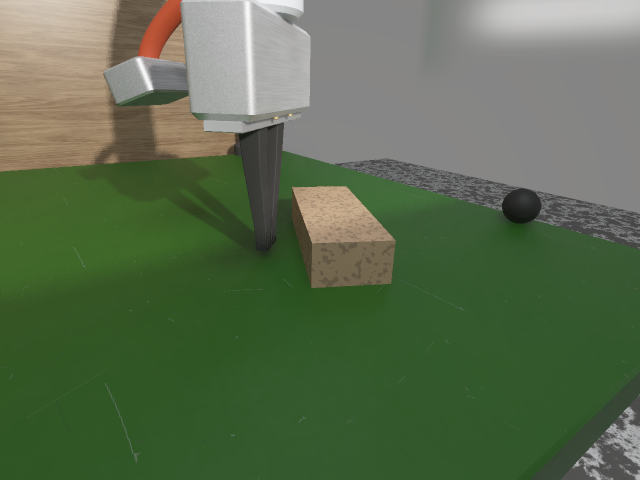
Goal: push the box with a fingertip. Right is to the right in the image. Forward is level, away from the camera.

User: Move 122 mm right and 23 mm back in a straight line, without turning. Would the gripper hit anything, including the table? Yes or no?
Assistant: Yes
